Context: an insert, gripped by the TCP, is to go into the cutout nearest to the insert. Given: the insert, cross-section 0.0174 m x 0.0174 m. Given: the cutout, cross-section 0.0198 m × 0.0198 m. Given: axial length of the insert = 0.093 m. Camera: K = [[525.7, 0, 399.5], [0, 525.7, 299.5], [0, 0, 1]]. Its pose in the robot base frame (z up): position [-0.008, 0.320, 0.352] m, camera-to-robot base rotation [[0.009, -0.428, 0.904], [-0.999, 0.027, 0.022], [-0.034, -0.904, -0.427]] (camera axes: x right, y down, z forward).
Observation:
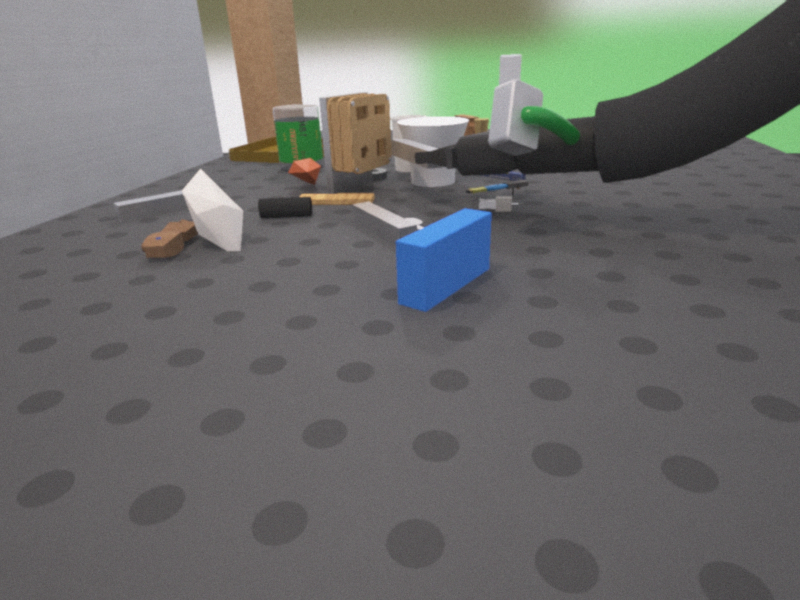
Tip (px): (398, 146)
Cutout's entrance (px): (381, 147)
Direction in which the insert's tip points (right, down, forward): [-0.41, -0.38, 0.83]
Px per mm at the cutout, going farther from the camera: 0.5
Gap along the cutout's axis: 23.3 mm
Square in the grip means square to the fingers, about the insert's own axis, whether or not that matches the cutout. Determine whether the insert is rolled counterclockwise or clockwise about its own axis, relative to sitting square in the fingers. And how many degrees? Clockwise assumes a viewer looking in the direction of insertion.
Hard to tell from this view: probably between 8.0 deg clockwise and 21.0 deg counterclockwise. A closer look or another angle would help.
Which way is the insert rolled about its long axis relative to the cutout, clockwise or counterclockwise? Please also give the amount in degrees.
Hard to tell from this view: probably between 11.0 deg clockwise and 18.0 deg counterclockwise. I'd look again from closer, or from another side.
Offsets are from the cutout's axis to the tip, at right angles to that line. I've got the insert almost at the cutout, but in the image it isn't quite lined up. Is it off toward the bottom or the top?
top
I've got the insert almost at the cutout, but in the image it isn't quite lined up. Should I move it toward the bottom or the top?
bottom
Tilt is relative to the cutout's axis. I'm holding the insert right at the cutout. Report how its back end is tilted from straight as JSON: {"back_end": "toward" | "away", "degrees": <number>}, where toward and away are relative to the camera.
{"back_end": "toward", "degrees": 33.8}
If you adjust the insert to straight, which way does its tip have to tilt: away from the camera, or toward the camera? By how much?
Toward the camera, 33.8 degrees
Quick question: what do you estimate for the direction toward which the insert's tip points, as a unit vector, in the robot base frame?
[0.91, 0.42, 0.00]
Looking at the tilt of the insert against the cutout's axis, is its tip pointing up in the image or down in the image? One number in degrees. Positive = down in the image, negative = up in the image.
-6.2
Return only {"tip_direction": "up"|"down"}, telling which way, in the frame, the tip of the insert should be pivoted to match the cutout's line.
{"tip_direction": "down"}
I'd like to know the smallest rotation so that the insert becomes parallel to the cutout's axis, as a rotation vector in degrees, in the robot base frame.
[0, 0, 34]
